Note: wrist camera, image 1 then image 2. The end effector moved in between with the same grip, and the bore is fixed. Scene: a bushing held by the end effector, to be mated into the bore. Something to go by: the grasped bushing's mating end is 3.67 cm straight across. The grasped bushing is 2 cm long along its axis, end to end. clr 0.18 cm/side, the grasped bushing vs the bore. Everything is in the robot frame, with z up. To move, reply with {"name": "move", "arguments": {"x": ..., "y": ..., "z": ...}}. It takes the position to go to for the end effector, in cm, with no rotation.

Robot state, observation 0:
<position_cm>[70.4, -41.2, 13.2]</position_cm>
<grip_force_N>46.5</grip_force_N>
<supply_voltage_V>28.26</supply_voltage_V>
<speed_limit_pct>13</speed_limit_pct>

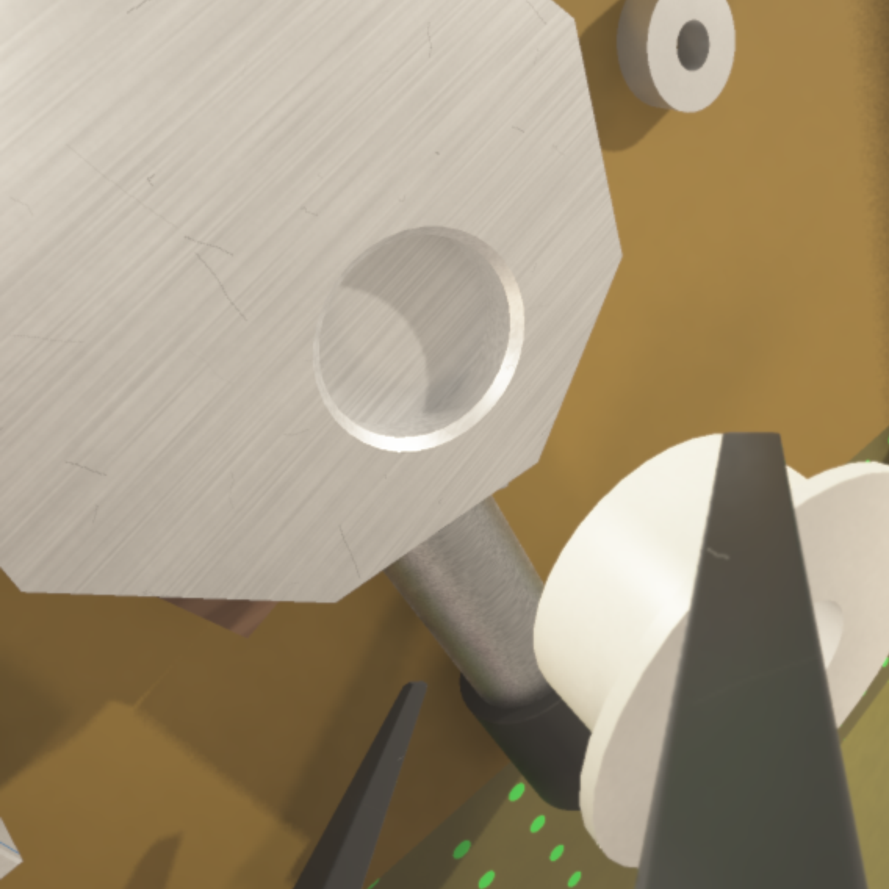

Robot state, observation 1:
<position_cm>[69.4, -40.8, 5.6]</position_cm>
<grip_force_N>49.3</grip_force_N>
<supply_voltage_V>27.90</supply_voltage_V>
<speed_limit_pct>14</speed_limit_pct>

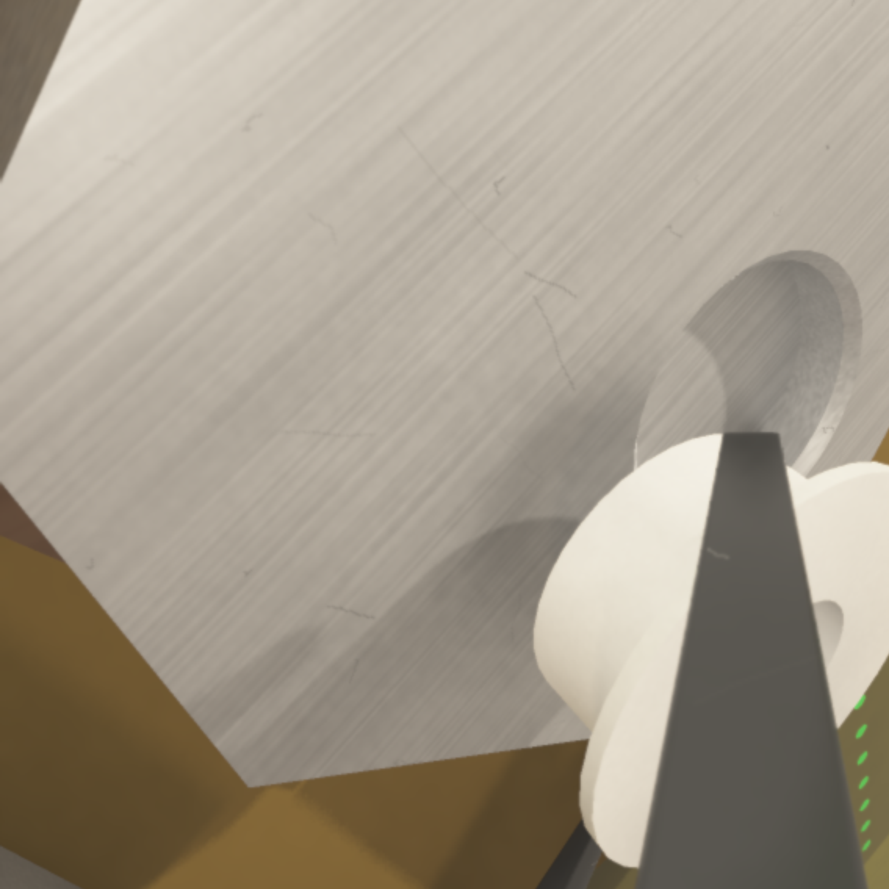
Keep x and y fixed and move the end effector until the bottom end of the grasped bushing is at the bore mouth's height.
{"name": "move", "arguments": {"x": 69.4, "y": -40.8, "z": 4.7}}
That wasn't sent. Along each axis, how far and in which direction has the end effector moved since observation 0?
[-1.0, 0.4, -7.6]
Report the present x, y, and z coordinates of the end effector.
[69.4, -40.8, 5.6]
